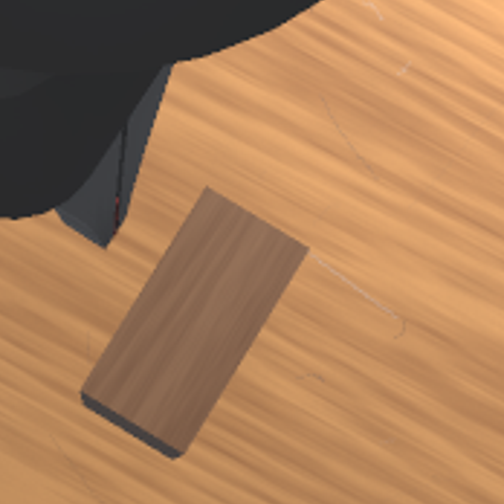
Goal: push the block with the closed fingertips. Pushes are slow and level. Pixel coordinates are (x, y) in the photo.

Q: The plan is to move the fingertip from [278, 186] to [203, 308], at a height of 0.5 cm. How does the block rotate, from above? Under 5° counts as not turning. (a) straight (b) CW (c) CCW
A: a
